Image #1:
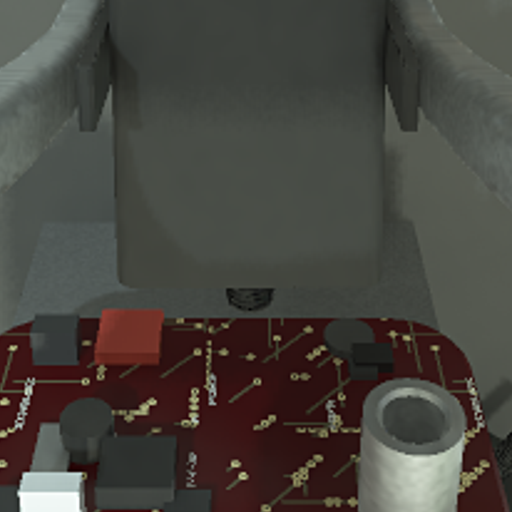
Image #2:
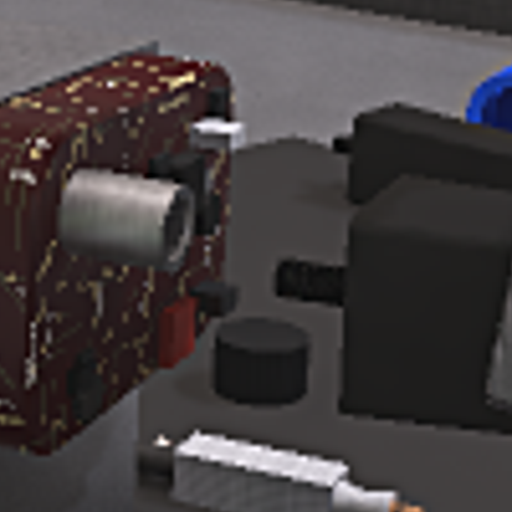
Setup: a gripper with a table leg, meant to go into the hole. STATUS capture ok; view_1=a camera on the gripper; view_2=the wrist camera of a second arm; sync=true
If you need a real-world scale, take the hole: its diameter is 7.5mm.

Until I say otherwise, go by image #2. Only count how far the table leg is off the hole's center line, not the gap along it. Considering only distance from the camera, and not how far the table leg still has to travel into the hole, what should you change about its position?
Move it closer to the camera

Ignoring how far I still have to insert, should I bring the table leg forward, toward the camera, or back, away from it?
I should bring it forward.

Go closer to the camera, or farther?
Closer.

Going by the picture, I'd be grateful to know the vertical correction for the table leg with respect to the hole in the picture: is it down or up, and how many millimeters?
Up, 4 mm

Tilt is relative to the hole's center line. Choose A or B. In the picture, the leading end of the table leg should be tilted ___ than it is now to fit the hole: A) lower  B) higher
B
